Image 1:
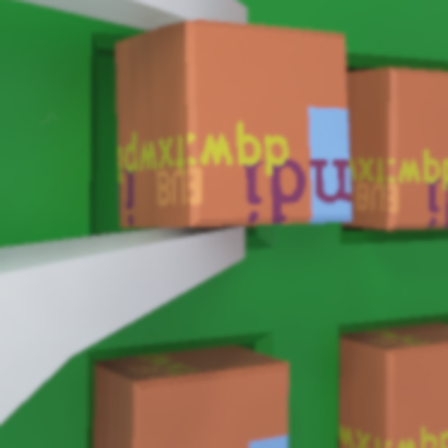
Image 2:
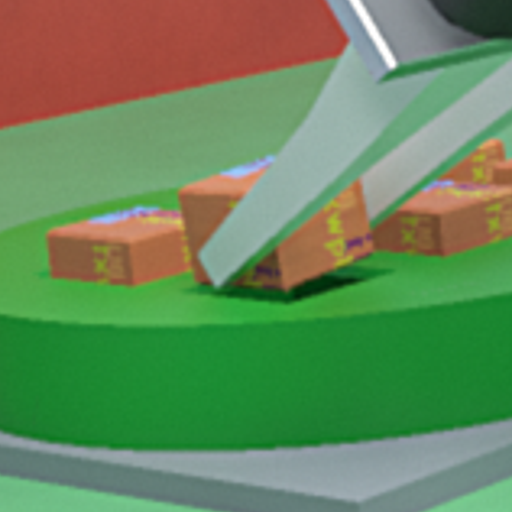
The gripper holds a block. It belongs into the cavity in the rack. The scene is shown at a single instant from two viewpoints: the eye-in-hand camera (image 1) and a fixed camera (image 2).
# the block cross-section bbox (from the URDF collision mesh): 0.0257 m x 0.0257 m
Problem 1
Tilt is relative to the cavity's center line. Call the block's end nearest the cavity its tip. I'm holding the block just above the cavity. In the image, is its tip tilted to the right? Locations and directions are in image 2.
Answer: Yes
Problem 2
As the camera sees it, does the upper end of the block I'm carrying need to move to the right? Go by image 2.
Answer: Yes
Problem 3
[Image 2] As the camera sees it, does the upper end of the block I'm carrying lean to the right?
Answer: No
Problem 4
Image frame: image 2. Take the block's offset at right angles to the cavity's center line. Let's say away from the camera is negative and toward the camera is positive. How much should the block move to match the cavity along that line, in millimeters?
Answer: -1.2 mm
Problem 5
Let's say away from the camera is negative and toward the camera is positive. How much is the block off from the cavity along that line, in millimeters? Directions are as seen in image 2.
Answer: +1.2 mm
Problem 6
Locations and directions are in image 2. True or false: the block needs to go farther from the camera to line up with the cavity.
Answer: True
